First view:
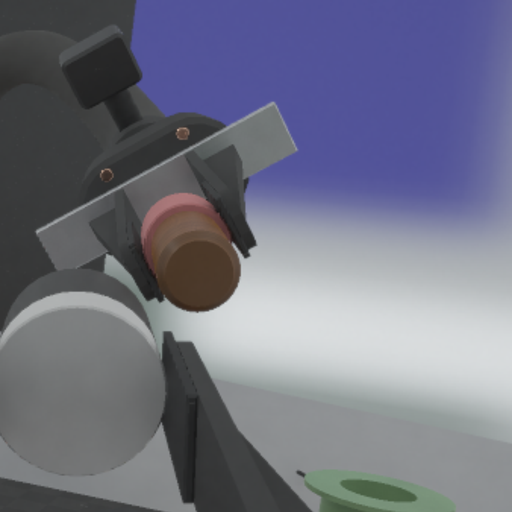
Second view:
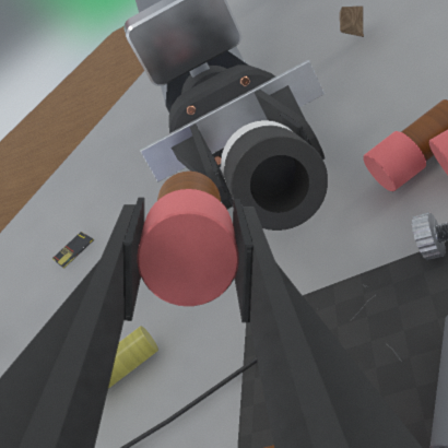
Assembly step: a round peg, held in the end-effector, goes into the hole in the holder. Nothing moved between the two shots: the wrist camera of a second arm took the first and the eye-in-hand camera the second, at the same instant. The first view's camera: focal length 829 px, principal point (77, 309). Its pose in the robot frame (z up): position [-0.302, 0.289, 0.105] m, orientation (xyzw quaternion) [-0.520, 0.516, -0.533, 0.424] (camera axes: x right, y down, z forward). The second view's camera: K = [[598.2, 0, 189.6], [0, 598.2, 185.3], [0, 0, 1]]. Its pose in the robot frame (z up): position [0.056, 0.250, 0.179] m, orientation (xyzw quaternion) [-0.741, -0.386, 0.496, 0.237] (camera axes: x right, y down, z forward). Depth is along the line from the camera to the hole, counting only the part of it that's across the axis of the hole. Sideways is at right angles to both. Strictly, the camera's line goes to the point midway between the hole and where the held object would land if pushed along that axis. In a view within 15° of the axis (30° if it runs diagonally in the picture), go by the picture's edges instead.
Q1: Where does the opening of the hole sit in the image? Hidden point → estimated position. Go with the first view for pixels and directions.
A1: (77, 341)
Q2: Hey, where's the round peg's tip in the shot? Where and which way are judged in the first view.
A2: (199, 273)
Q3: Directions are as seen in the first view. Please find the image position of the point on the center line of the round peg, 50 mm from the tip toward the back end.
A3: (182, 234)
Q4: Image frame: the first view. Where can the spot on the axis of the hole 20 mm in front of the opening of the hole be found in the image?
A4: (77, 317)
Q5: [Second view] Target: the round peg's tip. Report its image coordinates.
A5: (189, 200)
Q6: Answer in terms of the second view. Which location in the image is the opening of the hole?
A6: (279, 184)
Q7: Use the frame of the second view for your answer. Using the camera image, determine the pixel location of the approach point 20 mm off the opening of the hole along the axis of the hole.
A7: (292, 200)
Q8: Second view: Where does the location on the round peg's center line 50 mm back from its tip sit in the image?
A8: (188, 258)
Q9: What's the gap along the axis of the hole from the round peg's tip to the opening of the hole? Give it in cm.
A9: 1.1 cm
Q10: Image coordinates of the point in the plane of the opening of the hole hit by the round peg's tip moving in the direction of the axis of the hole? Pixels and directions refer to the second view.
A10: (187, 190)
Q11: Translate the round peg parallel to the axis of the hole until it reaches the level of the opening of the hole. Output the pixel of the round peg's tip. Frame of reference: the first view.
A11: (206, 284)
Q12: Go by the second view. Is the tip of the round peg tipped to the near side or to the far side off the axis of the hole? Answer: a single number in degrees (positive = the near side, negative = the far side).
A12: -1
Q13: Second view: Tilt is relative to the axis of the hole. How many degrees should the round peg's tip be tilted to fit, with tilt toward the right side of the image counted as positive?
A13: -3°
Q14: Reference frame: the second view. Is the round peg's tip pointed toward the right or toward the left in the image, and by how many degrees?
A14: Toward the right, 3°
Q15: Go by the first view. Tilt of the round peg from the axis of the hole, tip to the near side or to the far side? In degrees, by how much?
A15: Far side, 1°
